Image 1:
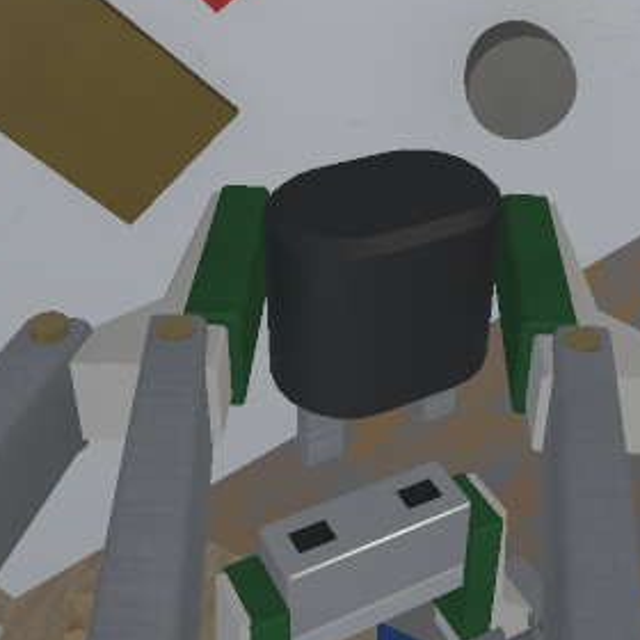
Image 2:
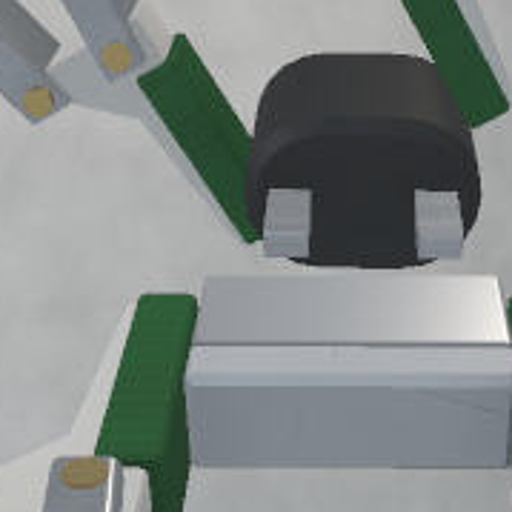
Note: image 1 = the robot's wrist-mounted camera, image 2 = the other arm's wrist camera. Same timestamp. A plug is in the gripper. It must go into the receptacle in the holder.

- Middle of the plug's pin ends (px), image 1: (377, 433)
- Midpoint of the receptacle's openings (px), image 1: (367, 514)
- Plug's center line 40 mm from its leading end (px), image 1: (383, 235)
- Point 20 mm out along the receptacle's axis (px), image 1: (369, 432)
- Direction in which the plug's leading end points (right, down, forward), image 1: [-0.04, 0.84, 0.54]
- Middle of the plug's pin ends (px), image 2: (363, 247)
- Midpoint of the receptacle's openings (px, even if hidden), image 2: (352, 319)
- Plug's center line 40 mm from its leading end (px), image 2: (361, 137)
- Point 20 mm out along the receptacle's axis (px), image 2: (352, 248)
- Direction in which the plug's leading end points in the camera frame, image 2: [-0.01, 0.54, -0.84]
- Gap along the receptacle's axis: 19.6 mm
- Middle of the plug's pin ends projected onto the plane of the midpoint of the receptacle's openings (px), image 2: (364, 316)
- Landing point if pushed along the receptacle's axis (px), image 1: (375, 513)

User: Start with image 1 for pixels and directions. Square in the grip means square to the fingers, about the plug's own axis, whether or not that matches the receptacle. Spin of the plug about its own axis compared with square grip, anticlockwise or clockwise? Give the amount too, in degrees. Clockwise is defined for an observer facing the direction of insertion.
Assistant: Anticlockwise, 30°

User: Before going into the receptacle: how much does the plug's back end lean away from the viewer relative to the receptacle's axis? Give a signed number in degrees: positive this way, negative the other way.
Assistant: 0

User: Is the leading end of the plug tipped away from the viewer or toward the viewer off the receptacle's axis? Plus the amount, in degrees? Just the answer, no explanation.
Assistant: 0°

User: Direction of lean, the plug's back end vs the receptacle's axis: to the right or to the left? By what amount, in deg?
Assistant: 0°

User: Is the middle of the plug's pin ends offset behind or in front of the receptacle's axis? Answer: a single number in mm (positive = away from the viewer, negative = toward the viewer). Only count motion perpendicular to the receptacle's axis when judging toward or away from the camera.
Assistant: +0.3
